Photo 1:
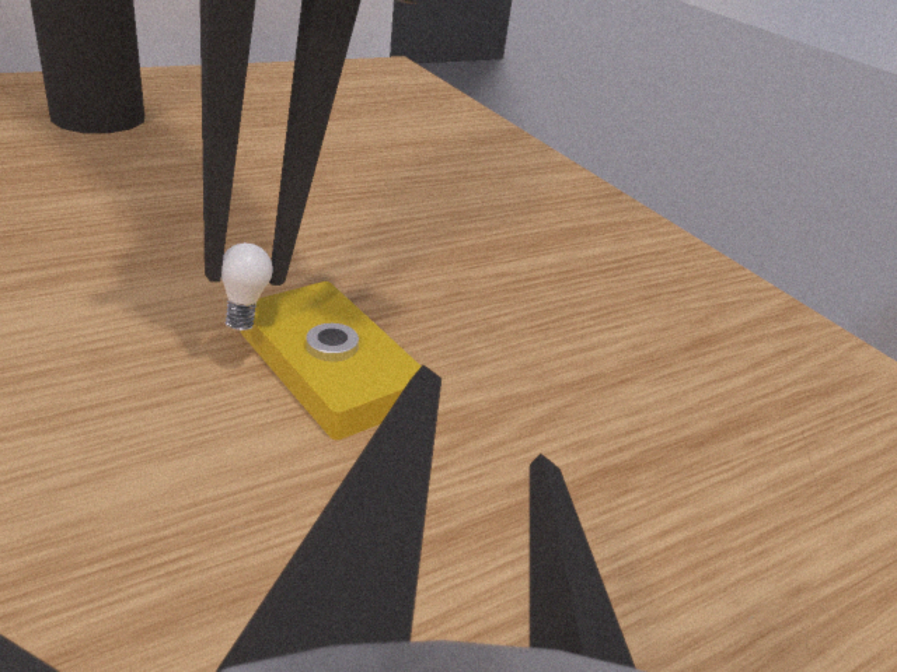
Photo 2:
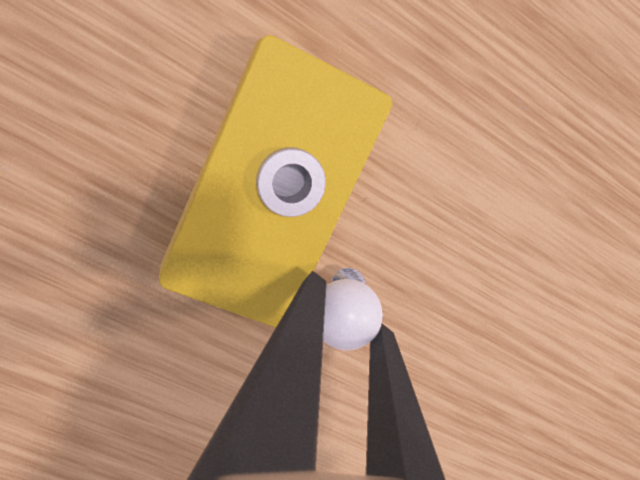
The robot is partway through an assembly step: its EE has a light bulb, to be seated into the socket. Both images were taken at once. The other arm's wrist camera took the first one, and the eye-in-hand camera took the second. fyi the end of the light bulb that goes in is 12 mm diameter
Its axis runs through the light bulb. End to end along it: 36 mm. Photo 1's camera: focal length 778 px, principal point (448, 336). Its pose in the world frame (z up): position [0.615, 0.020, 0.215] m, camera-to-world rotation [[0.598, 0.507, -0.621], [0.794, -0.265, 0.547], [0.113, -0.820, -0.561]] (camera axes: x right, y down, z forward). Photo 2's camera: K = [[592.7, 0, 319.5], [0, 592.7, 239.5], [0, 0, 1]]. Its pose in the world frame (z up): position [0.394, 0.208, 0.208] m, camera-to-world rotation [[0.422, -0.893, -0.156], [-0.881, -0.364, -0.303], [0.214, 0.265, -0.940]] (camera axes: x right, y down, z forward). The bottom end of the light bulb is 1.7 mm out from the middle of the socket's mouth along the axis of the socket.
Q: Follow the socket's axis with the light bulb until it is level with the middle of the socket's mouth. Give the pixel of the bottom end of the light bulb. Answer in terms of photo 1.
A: (239, 329)
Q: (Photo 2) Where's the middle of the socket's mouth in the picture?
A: (292, 183)
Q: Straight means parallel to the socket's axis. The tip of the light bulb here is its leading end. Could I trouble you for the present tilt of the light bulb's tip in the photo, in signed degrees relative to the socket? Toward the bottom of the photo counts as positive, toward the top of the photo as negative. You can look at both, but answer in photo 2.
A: -2°
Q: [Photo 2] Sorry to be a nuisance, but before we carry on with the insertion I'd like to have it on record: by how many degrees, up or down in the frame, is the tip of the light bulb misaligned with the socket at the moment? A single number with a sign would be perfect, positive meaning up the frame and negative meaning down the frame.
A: +2°
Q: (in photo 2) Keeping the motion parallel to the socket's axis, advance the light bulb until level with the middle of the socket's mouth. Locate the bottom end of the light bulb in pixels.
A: (347, 281)
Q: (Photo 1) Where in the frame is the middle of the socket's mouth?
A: (332, 336)
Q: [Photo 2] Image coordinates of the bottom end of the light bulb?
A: (348, 282)
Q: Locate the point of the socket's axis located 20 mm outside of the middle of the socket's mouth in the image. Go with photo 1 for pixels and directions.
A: (334, 297)
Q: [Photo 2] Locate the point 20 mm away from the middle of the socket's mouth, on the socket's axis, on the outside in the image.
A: (303, 195)
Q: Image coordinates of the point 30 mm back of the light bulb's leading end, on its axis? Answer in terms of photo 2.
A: (346, 321)
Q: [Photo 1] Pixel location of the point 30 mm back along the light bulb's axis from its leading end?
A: (247, 258)
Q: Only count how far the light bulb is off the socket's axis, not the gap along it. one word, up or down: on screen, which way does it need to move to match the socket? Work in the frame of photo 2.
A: up
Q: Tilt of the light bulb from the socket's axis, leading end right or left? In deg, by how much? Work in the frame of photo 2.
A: right, 16°
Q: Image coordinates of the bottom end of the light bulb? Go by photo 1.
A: (239, 325)
